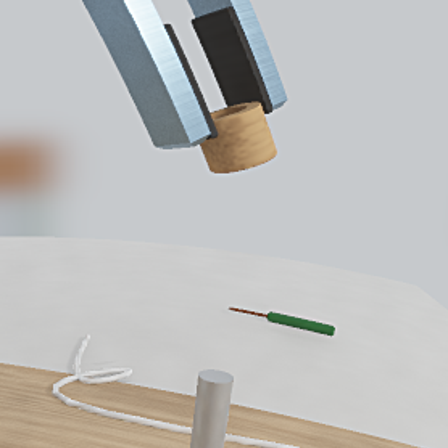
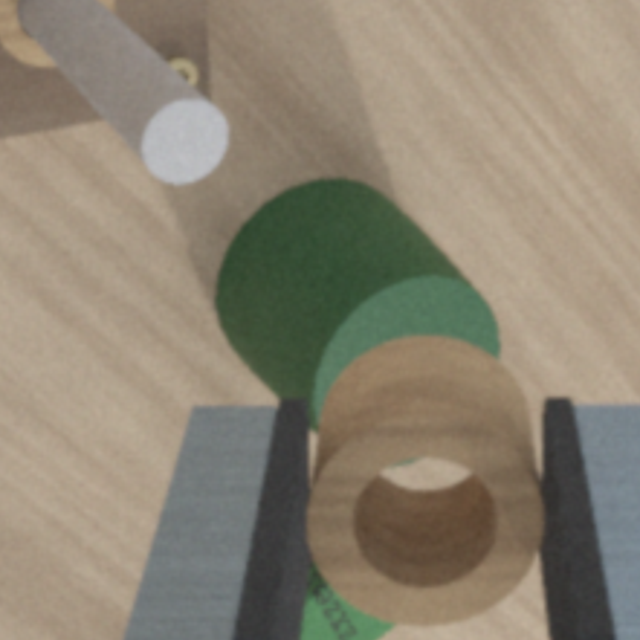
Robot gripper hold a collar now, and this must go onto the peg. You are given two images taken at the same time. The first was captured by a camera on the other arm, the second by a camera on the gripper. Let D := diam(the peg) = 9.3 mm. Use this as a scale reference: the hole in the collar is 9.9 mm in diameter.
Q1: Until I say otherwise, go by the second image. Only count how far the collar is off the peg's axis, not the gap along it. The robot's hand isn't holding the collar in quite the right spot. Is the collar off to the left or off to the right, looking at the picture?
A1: It's off to the left.
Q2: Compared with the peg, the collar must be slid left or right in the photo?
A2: Right
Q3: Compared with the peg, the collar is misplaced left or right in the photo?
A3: Left
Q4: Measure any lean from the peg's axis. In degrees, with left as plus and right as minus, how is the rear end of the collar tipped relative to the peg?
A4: +28°
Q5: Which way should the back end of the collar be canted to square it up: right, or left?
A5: It should be canted right.
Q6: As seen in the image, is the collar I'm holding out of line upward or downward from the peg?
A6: downward
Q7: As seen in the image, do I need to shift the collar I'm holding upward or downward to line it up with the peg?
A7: upward
